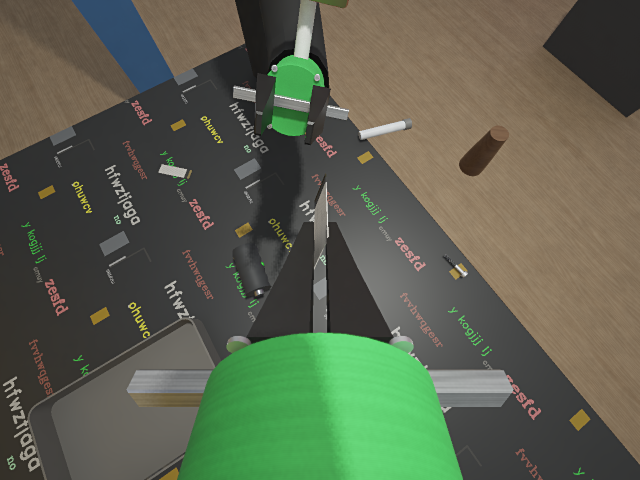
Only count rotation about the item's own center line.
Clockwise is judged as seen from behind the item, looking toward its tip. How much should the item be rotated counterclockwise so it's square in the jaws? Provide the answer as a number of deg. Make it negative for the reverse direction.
19.7

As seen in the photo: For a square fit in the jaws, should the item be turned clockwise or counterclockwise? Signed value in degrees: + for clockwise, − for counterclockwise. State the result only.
-19.7

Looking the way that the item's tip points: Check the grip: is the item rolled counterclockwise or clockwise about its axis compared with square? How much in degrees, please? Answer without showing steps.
Clockwise, 19.7 deg

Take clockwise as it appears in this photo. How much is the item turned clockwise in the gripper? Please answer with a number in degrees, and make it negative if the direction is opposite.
19.7
